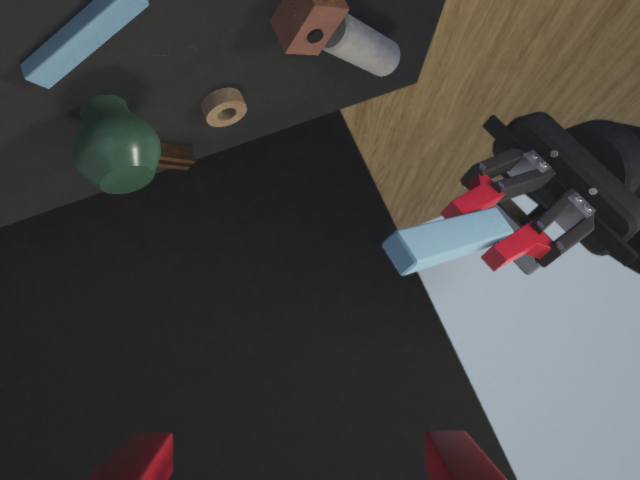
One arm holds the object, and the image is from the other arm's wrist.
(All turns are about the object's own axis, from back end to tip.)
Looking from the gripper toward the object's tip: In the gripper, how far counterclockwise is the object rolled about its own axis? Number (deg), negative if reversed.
5

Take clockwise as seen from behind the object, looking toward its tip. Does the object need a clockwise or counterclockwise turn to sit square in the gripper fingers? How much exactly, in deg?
5° clockwise
